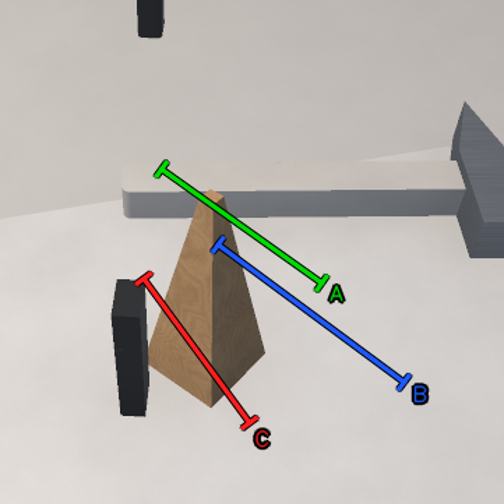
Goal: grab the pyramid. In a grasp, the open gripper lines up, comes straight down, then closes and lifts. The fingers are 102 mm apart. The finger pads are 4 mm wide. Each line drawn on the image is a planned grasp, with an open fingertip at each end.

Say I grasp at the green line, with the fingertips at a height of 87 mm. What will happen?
The fingers miss it, and close on air.
